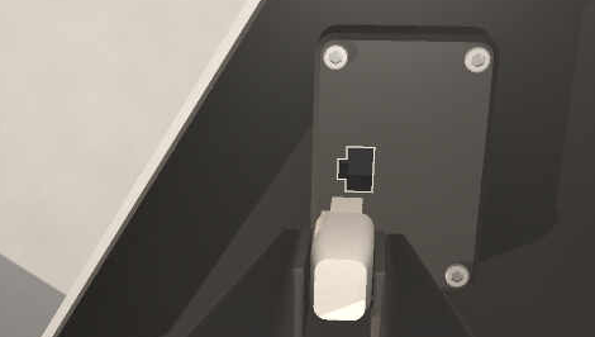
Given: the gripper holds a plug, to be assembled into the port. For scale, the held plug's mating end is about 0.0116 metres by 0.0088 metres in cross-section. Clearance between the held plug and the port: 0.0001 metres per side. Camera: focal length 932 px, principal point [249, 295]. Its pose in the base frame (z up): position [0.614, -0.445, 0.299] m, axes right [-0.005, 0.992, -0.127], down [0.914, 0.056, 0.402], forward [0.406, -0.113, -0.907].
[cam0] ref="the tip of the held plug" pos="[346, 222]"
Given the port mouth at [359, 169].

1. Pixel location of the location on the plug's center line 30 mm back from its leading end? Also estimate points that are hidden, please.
[341, 274]

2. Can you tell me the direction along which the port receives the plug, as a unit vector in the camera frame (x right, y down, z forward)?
[0.13, -0.40, 0.91]

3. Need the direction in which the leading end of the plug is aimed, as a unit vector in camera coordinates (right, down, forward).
[0.13, -0.40, 0.91]

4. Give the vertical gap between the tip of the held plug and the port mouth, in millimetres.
45.0 mm

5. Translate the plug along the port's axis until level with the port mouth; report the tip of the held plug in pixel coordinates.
[351, 165]

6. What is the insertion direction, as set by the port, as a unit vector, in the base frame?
[0.00, 0.00, -1.00]

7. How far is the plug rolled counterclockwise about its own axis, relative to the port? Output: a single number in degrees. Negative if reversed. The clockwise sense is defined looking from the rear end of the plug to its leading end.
0.0

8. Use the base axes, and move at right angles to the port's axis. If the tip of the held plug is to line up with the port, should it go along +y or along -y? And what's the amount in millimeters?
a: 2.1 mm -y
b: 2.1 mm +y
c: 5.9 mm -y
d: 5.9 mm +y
b

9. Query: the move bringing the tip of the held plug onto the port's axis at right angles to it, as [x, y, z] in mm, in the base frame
[0.9, 2.1, 0.0]

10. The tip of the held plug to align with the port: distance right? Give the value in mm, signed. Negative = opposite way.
2.1

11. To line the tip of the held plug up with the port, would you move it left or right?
right

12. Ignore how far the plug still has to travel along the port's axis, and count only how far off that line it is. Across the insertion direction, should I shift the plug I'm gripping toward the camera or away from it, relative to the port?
I should shift it away from the camera.

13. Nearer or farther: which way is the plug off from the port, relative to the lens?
Nearer

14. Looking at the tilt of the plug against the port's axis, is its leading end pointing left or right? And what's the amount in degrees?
0.0 degrees

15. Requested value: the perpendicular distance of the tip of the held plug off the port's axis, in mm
2.3 mm
